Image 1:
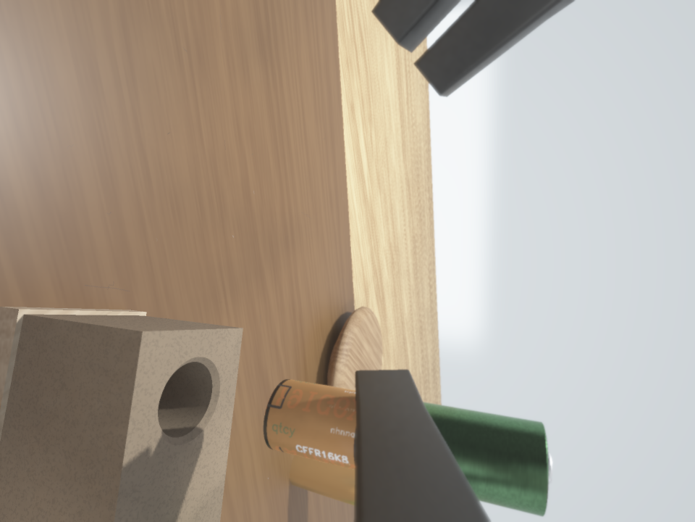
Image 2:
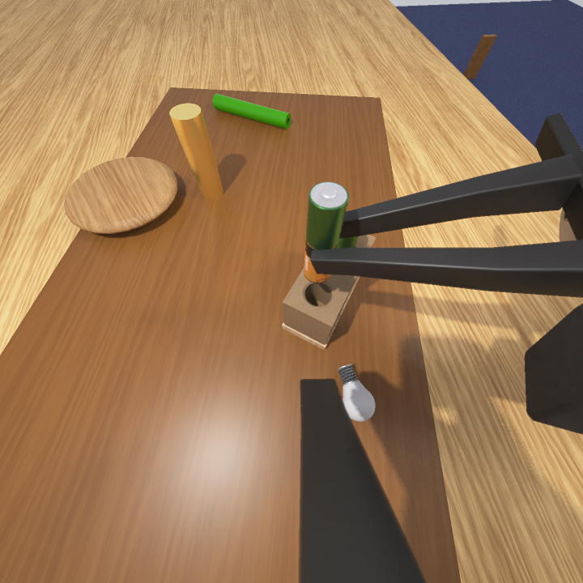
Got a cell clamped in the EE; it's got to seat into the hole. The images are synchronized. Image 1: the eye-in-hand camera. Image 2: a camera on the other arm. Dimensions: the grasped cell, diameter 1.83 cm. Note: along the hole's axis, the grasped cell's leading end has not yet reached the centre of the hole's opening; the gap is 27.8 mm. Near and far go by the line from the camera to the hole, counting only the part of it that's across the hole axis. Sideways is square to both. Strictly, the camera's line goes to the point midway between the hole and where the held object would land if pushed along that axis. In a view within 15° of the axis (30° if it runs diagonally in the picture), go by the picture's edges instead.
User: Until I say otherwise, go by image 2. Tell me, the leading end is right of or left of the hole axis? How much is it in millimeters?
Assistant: left, 3.7 mm
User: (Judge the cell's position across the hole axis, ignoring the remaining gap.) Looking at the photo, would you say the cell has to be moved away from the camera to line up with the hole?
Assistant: No
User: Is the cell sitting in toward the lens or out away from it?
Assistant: out
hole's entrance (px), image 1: [191, 399]
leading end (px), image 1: [280, 413]
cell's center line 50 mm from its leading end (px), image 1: [470, 452]
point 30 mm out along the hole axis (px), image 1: [280, 419]
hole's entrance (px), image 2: [318, 292]
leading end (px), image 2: [317, 272]
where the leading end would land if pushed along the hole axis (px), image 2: [314, 291]
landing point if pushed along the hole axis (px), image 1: [201, 396]
